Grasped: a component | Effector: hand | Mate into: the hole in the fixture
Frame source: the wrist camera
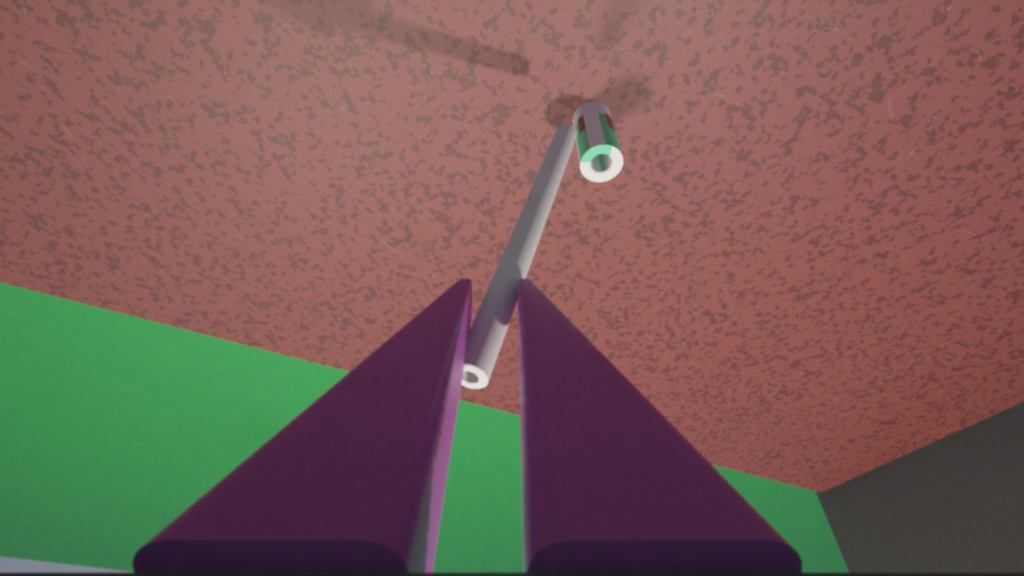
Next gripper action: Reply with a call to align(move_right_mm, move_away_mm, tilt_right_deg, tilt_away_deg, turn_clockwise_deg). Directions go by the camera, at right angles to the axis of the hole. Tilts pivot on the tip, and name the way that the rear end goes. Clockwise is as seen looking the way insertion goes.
align(12.6, 25.9, 13, 7, 0)
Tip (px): (566, 133)
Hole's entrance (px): (601, 163)
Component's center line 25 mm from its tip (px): (555, 161)
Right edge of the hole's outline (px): (612, 161)
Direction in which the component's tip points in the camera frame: [0.25, -0.65, 0.71]
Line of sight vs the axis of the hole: 33°
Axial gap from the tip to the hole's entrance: 11.1 mm
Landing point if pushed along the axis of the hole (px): (564, 120)
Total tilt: 15°
